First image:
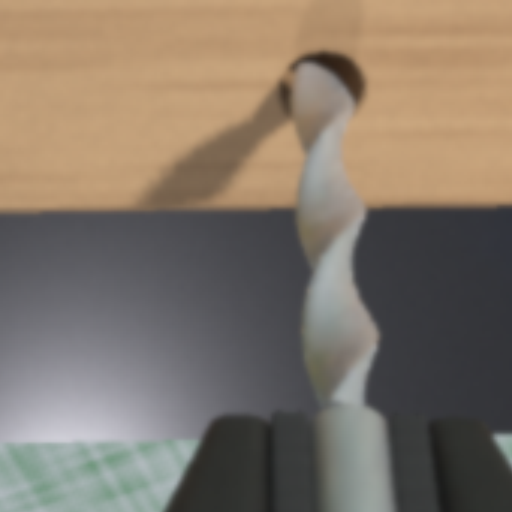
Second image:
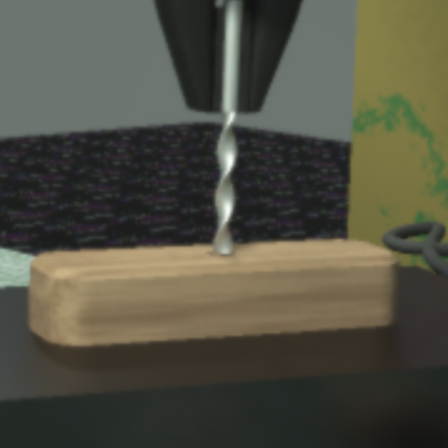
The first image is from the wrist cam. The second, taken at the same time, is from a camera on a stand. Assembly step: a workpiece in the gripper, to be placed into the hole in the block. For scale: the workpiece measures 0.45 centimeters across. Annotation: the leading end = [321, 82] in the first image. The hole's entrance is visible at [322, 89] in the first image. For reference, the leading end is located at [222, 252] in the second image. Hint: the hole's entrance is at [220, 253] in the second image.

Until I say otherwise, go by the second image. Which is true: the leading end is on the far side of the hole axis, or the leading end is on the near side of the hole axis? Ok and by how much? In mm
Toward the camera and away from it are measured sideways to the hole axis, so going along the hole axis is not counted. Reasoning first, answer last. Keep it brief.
The second image: leading end at [222, 252], hole at [220, 253]
The first image: leading end at [321, 82], hole at [322, 89]
Let g be the gap along the axis, d the offset away from the second image's camera, and s the offset to the right in the second image
s ≈ 0.4 mm
In the second image it looks 0.1 mm out along the axis: 0.98 g + 0.18 d = 0.1
In the first image it looks -0.5 mm out along the axis: 0.55 g + 0.71 d - 0.44 s = -0.5
Solving: g = 0.2 mm, d = -0.6 mm
Answer: near side, 0.6 mm

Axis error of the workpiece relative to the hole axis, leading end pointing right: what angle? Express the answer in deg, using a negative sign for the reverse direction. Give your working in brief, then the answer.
Leading end at [222, 252]
50 mm back along its center line: [231, 34]
If it were straight, that would be at [230, 34]
The difference has a component of 1.6 px right
At about 4.44 px/mm, that's 1.6 / 4.44 = 0.4 mm
Its rear end leans asin(0.4 / 50) = 0° that way
Answer: 0

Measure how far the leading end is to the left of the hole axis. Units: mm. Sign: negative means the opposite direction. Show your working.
Leading end at [222, 252], hole at [220, 253]
Gap along the axis ≈ 0.2 mm
Pushed straight in, it lands at [222, 253]
Its miss has a component of 1.8 px right
Scale that way ≈ 4.39 px/mm
Offset = 1.8 / 4.39 = 0.4 mm
Answer: -0.4

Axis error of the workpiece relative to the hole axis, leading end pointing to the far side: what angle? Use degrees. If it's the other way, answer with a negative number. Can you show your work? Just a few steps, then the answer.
If it were straight, the workpiece would be seen about 79° from end-on
It's seen about 83° from end-on
Its rear end leans 83 - 79 = 4° to the far side, so its leading end points to the near side
Answer: -4
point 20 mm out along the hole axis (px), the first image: [347, 268]
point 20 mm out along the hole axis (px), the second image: [223, 166]
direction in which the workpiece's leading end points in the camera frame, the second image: [-0.04, 1.00, 0.05]
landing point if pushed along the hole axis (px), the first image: [321, 80]

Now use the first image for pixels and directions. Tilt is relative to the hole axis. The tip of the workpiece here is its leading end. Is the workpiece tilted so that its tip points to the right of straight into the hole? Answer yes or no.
yes
